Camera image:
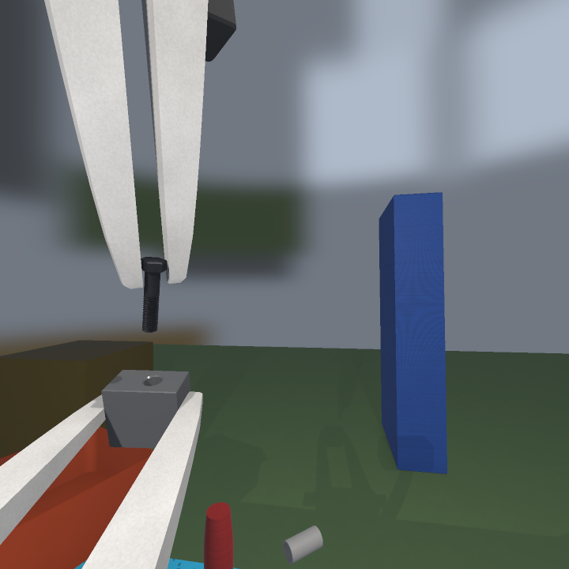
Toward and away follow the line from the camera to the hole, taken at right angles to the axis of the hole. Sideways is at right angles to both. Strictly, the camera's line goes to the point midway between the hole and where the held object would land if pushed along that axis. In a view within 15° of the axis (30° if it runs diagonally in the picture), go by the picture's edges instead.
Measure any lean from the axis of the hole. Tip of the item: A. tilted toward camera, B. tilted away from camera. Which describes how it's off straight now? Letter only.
B
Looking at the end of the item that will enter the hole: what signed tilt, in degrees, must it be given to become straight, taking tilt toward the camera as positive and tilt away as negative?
4°
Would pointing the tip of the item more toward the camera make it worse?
No
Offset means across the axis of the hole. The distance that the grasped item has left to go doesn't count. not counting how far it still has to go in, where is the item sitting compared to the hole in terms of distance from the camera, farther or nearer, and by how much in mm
nearer, 2 mm
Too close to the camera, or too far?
Too close.
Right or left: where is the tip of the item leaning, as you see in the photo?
left
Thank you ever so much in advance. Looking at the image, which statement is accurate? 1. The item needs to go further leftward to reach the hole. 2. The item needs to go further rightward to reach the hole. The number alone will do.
1
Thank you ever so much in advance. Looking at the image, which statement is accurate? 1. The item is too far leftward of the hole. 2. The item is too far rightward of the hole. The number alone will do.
2
